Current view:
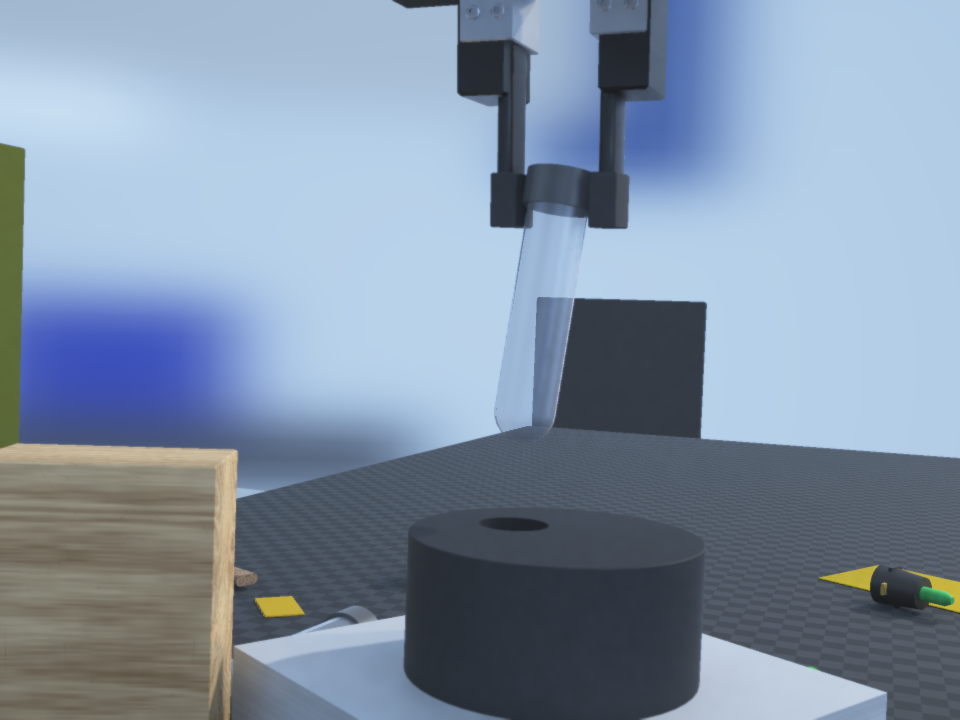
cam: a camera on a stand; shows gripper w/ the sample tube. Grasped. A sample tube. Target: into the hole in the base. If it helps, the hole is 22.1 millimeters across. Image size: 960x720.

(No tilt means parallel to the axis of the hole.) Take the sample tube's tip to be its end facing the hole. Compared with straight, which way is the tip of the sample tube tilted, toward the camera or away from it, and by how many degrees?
Toward the camera, 4°

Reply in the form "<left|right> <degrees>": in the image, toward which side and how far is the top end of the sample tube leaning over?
right 7

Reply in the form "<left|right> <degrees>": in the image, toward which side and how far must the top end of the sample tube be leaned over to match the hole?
left 7

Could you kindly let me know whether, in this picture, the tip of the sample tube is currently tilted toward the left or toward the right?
The tip is tilted toward the left.

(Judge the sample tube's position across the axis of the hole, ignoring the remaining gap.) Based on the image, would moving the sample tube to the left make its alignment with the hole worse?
No

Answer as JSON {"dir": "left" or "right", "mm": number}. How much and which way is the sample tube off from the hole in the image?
{"dir": "right", "mm": 1.0}

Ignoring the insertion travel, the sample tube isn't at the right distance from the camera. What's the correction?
Bring it closer to the camera.

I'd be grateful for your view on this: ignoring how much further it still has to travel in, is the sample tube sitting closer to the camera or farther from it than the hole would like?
farther
